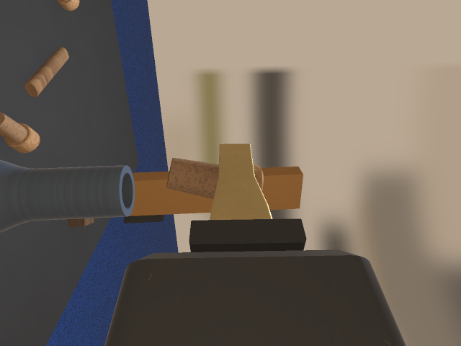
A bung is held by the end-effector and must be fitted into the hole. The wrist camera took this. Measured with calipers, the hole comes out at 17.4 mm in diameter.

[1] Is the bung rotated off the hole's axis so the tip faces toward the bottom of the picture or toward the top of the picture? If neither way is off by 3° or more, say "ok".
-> up
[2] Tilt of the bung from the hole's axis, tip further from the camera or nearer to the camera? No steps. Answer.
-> nearer
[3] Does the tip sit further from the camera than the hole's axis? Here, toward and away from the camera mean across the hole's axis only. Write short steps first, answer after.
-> Tip at (169, 172), hole at (127, 190)
Gap along the axis ≈ 21.1 mm
Pushed straight in, it lands at (122, 174)
Its miss has a component of 4.2 px nearer to the camera
Scale that way ≈ 0.66 px/mm
Offset = 4.2 / 0.66 = 6.4 mm
Answer: no
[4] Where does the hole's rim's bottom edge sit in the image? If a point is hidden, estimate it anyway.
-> (128, 208)
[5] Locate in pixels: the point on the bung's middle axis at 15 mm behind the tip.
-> (201, 178)
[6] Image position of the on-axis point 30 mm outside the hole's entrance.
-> (190, 188)
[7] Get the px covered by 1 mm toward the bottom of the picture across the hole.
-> 2.1
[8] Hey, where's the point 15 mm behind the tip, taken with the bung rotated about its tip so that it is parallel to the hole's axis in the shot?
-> (202, 171)
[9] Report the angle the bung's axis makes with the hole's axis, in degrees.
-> 17
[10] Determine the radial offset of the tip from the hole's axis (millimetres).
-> 9.9
